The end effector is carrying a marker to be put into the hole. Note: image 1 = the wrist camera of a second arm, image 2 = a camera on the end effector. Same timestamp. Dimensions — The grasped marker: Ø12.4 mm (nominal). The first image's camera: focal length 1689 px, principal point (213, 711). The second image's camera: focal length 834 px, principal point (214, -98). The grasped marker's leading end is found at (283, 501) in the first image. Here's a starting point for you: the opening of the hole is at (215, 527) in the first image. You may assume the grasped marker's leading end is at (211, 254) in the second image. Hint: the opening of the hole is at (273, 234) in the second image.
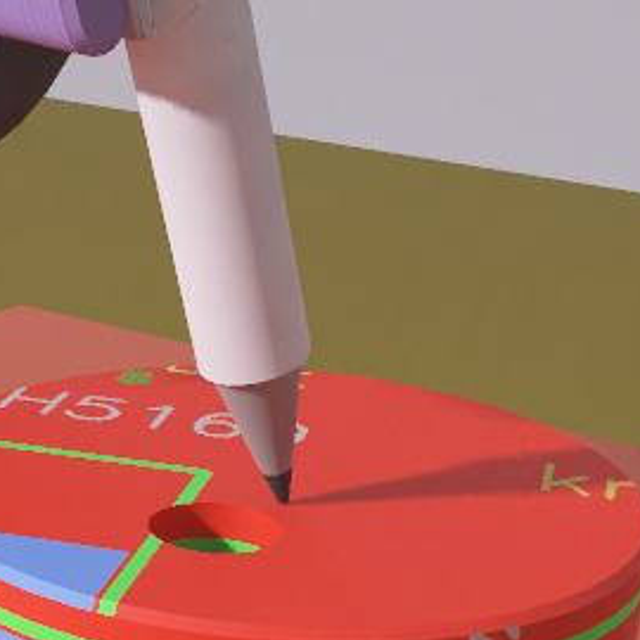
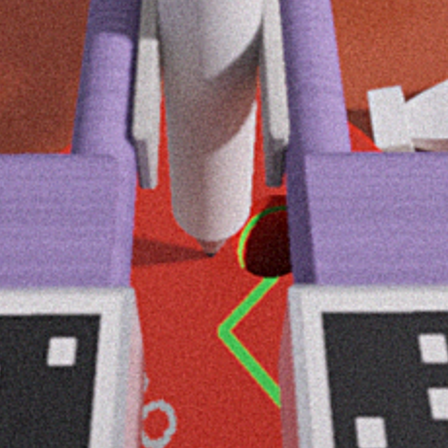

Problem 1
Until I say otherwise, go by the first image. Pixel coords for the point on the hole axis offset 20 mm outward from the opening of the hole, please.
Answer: (225, 349)
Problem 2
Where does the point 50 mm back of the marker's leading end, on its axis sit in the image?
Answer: (195, 63)
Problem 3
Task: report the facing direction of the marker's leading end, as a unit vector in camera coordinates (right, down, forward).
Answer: [0.20, 0.77, 0.60]
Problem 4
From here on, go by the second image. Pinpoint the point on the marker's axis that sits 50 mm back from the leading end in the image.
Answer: (210, 86)
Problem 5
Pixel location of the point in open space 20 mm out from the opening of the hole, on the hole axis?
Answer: (240, 178)
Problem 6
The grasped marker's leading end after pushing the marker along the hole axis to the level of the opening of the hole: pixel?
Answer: (211, 255)
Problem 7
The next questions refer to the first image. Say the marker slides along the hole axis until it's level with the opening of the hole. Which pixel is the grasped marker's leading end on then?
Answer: (283, 504)
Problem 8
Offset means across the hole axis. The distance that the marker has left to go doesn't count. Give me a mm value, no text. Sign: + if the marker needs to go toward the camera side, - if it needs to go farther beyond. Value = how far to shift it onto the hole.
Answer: 8.5
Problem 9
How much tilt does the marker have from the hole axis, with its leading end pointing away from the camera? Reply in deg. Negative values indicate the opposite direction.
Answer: 11
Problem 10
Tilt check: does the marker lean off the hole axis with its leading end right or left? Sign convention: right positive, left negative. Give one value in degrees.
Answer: 14
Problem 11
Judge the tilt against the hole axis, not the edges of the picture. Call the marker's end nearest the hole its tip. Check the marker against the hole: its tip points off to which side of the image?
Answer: Right
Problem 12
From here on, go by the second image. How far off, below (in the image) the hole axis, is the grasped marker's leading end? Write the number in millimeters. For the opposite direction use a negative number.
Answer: 2.0
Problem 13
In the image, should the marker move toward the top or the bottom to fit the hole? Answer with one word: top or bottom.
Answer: top
